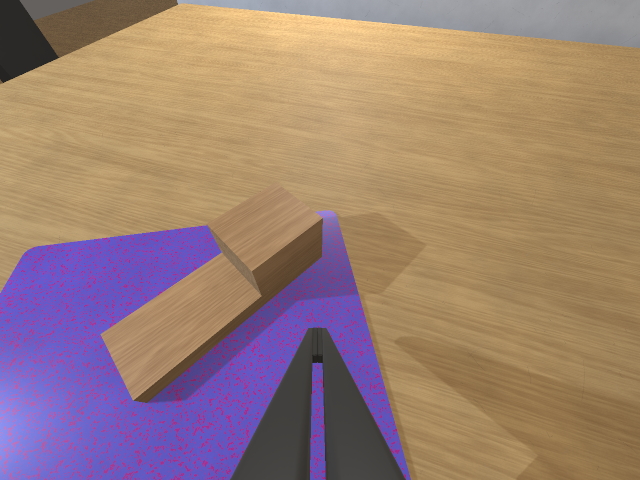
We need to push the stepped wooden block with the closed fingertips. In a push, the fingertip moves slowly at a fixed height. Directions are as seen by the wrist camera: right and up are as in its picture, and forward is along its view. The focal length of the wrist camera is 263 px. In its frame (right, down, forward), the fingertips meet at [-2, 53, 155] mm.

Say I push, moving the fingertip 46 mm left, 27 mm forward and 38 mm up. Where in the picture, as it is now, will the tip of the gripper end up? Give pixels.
[251, 262]

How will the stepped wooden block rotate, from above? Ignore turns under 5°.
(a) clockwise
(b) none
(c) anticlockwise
b
